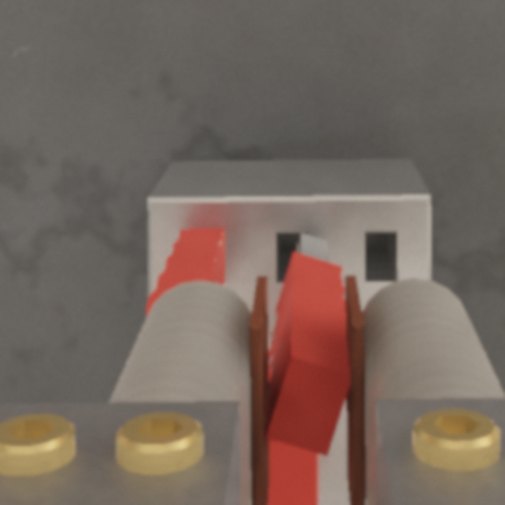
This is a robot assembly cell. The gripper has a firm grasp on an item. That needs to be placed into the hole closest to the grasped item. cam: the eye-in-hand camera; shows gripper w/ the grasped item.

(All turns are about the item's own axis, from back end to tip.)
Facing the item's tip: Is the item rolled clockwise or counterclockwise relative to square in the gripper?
Counterclockwise

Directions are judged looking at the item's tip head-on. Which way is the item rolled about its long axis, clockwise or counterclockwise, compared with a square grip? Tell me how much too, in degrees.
Counterclockwise, 18 degrees

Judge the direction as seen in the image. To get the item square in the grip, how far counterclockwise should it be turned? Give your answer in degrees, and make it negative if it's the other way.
18

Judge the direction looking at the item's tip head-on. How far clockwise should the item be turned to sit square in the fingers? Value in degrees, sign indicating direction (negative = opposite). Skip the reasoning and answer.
18
